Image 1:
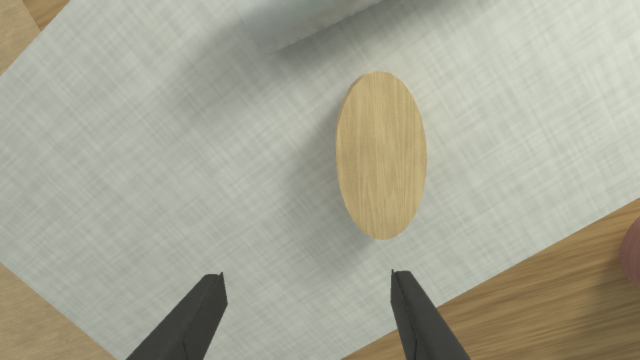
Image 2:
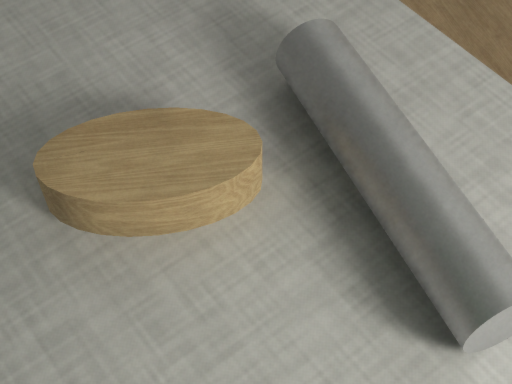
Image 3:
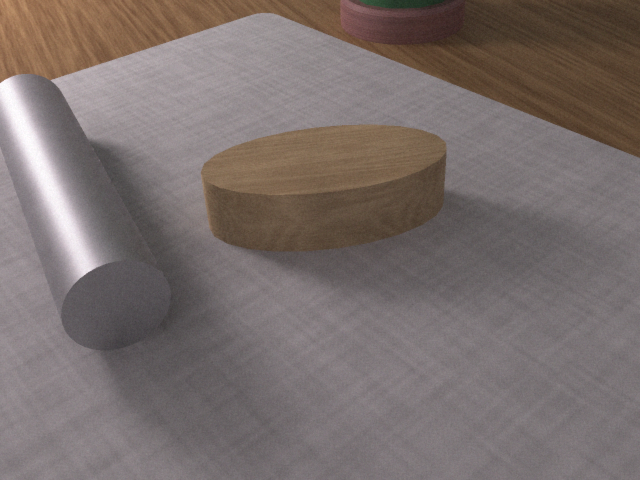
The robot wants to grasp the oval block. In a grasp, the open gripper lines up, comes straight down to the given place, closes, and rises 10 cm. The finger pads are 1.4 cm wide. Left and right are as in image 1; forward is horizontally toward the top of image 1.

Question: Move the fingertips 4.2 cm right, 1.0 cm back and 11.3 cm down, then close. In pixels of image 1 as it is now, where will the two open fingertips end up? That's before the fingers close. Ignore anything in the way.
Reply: (333, 200) and (418, 198)

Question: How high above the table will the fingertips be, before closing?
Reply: 1.2 cm

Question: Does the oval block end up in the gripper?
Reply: Yes

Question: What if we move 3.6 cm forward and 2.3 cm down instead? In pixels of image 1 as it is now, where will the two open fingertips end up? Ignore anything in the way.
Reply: (235, 177) and (386, 172)

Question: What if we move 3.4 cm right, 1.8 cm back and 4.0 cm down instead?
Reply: (319, 268) and (440, 266)

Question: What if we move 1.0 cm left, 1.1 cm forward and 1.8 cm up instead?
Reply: (170, 297) and (371, 294)

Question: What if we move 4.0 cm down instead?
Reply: (251, 235) and (374, 232)

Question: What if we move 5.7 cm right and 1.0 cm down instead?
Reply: (375, 274) and (532, 271)

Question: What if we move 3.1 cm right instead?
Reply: (307, 289) and (475, 286)

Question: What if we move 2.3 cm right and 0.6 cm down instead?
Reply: (290, 279) and (449, 276)
